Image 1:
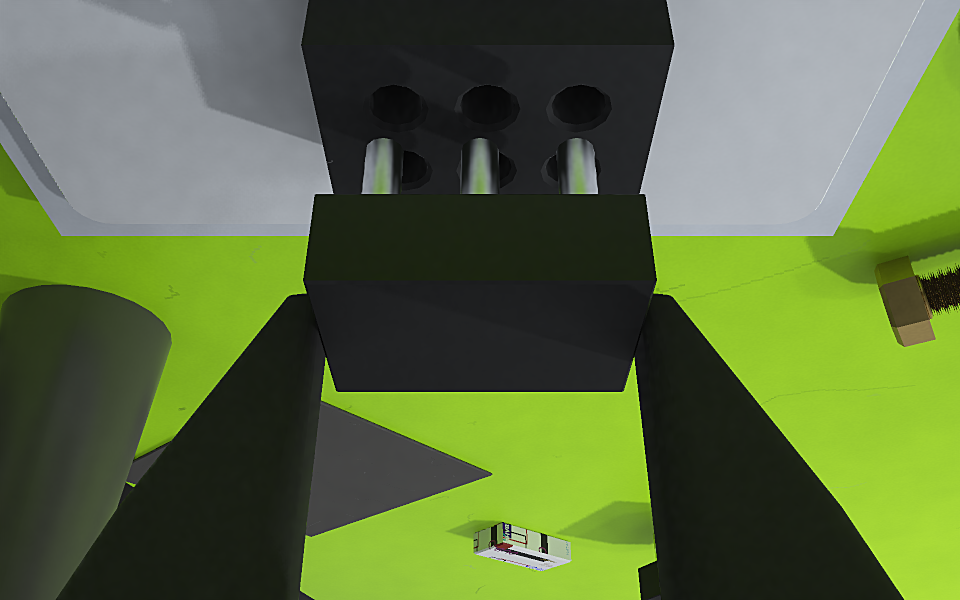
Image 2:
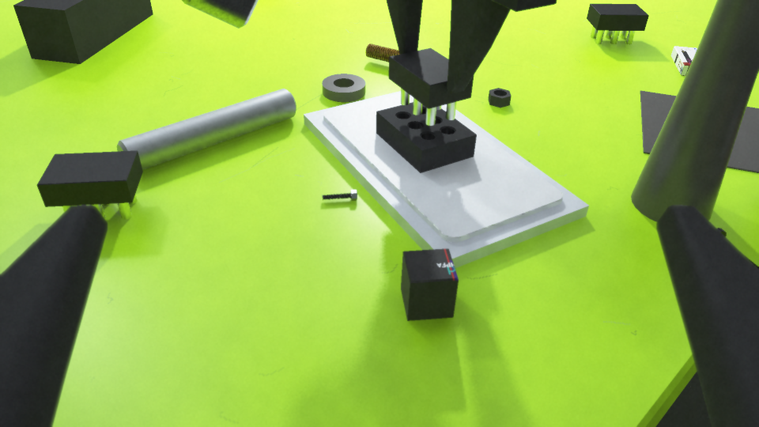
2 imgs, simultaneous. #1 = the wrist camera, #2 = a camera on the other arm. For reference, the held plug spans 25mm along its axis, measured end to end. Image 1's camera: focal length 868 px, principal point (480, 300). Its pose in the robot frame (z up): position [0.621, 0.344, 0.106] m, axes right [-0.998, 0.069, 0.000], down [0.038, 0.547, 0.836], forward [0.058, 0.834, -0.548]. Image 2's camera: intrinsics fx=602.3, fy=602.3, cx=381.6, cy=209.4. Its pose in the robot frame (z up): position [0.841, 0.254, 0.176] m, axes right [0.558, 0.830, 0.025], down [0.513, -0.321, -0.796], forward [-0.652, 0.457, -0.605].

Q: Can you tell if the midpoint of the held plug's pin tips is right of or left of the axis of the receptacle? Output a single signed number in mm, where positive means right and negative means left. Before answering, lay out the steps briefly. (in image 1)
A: Leading end at (479, 182), receptacle at (486, 141)
Gap along the axis ≈ 7.5 mm
Pushed straight in, it lands at (480, 140)
Its miss has a component of 7.0 px left
Scale that way ≈ 7.32 px/mm
Offset = 7.0 / 7.32 = 1.0 mm
Answer: -1.0
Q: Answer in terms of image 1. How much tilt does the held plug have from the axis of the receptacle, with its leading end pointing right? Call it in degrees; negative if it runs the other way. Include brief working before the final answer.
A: Leading end at (479, 182)
20 mm back along its center line: (479, 310)
If it were straight, that would be at (479, 310)
The difference has a component of 0.0 px right
At about 8.39 px/mm, that's 0.0 / 8.39 = 0.0 mm
Its rear end leans asin(0.0 / 20) = 0° that way
Answer: 0
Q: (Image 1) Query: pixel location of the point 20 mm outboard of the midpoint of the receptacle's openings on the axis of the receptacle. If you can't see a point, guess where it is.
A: (487, 259)
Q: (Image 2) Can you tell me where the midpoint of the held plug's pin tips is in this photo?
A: (427, 110)
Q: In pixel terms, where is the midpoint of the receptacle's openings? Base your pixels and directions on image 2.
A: (425, 122)
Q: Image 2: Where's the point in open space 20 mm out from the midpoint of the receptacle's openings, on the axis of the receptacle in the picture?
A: (427, 87)
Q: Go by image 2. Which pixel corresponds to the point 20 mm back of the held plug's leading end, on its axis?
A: (429, 74)
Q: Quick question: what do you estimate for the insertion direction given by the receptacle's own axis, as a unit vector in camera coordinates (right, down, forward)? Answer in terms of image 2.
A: [-0.03, 0.80, 0.60]
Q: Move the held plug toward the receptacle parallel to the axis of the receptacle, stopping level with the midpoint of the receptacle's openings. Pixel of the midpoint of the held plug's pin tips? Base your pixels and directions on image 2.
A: (426, 123)
